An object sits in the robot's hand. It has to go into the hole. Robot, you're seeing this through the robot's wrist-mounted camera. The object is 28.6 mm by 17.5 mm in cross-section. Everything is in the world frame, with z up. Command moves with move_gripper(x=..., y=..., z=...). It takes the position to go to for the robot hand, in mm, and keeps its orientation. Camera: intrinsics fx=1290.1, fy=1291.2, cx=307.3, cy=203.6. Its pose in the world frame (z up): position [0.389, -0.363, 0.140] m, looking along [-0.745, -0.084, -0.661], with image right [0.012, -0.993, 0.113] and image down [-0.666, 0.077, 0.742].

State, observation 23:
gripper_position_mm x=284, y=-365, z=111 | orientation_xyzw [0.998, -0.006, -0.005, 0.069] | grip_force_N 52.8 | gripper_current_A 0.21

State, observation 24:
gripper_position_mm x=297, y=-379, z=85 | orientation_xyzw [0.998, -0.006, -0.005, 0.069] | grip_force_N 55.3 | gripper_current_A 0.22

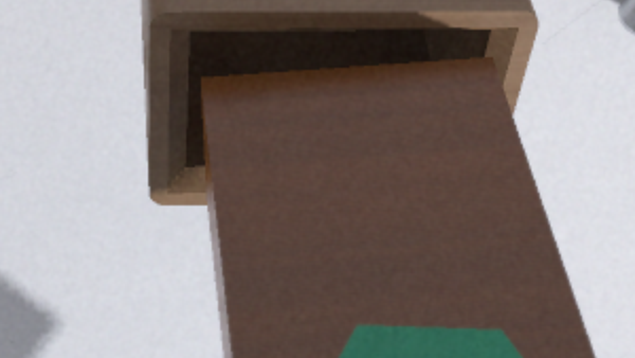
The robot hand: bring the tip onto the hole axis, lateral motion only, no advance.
move_gripper(x=297, y=-378, z=85)

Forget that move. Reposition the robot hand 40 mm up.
move_gripper(x=297, y=-379, z=125)

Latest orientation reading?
[0.998, -0.006, -0.005, 0.069]

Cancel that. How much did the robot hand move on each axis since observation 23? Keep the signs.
x=13, y=-14, z=-26

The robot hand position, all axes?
x=297, y=-379, z=85
